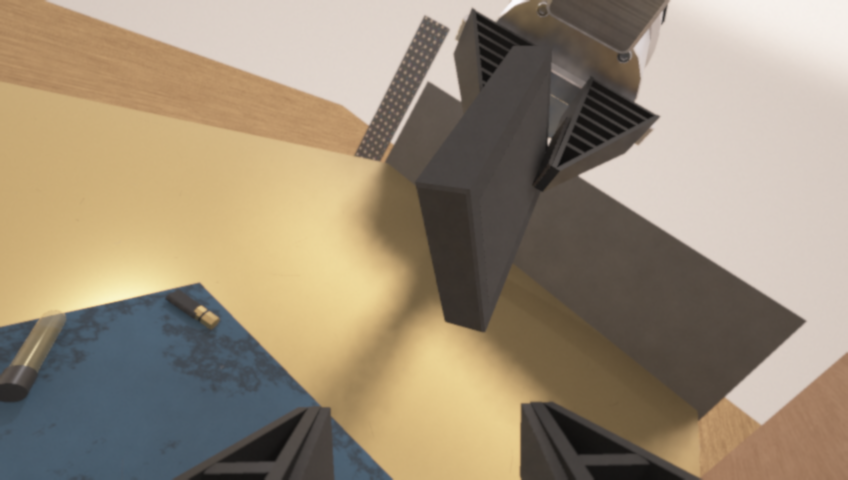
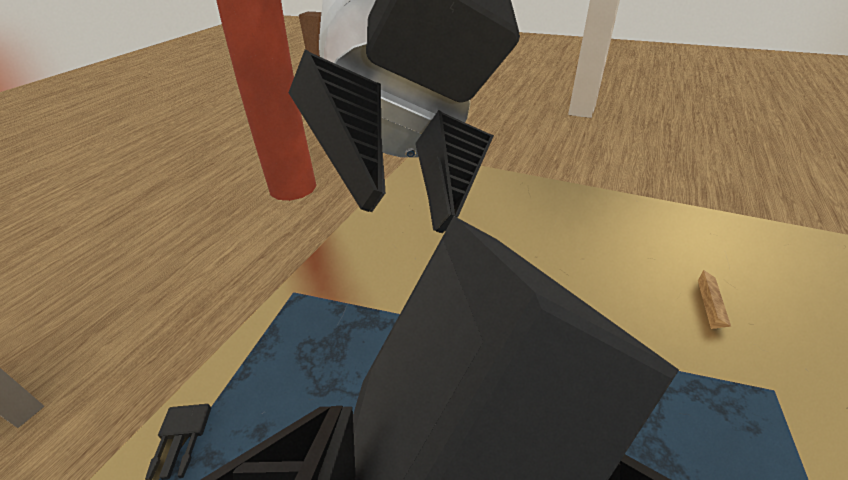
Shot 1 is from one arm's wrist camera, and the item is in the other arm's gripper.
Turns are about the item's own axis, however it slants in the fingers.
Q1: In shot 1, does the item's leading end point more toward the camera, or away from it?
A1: Toward
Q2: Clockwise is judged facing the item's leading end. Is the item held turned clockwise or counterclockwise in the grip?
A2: Counterclockwise
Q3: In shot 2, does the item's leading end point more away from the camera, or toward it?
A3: Away
